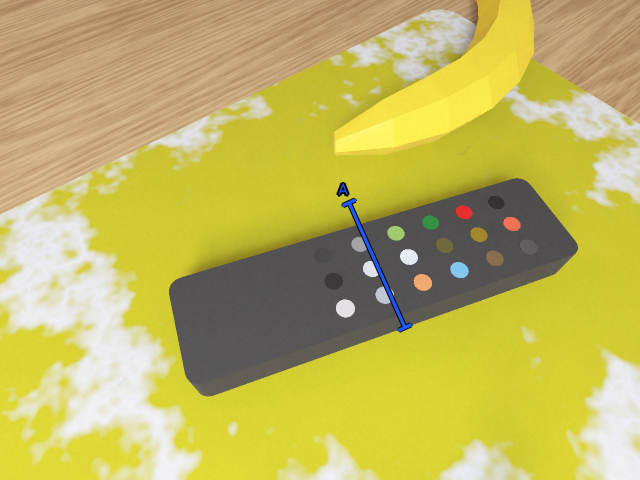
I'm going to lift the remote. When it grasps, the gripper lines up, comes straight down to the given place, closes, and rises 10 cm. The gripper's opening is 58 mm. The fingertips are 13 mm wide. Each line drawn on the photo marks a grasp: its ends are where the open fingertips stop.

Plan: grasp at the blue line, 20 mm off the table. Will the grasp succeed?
No.
